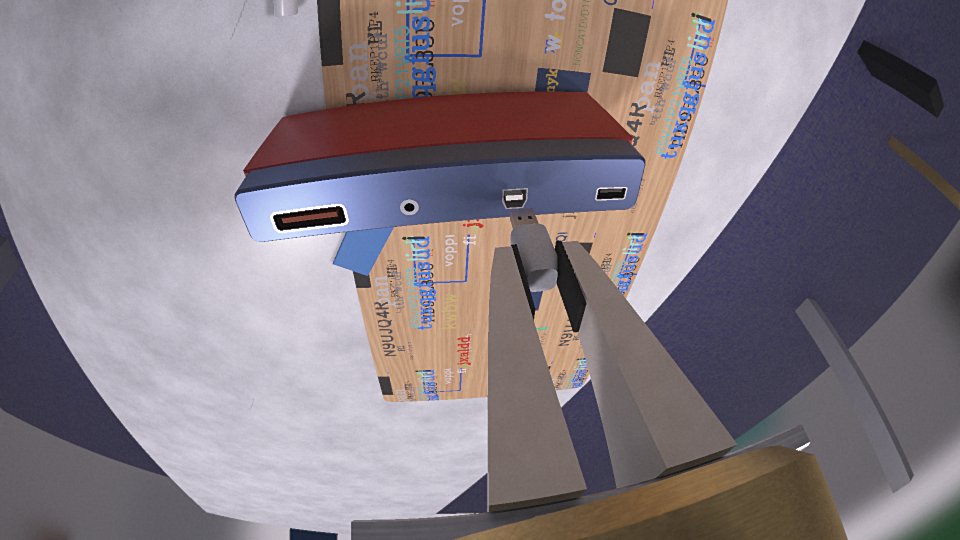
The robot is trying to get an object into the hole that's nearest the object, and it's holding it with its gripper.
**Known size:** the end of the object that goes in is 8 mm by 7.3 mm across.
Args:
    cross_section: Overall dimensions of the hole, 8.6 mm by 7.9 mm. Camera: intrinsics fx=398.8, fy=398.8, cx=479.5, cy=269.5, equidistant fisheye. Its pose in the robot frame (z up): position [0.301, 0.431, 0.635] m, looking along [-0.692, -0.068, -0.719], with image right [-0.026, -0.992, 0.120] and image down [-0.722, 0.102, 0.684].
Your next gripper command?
It's lined up and straight, so slide it straight in.
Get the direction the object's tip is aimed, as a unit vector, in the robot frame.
[0.00, 0.00, -1.00]
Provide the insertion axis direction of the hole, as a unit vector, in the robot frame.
[0.00, 0.00, -1.00]
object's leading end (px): (521, 216)
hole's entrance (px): (514, 198)
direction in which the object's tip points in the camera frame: [-0.12, -0.68, 0.72]
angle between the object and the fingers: 0 degrees
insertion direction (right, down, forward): [-0.12, -0.68, 0.72]
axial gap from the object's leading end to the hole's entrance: 12 mm
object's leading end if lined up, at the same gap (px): (521, 216)
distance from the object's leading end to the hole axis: 0 mm
